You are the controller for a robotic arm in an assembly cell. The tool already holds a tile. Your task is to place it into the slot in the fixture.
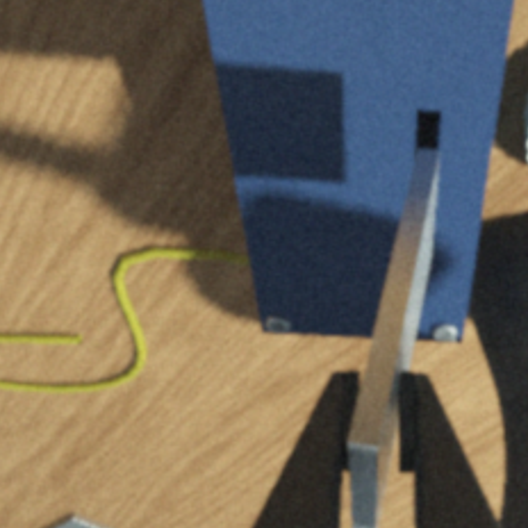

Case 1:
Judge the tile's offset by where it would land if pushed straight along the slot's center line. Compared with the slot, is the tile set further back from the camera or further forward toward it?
Further forward
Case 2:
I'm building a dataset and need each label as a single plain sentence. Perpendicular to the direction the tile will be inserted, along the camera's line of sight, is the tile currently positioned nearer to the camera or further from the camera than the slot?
It is positioned nearer to the camera.
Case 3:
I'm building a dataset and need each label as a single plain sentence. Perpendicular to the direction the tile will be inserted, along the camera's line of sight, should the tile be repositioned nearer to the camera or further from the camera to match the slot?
It should be repositioned further from the camera.
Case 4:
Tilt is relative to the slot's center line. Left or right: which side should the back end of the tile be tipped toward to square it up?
Right
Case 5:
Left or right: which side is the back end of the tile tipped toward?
Left
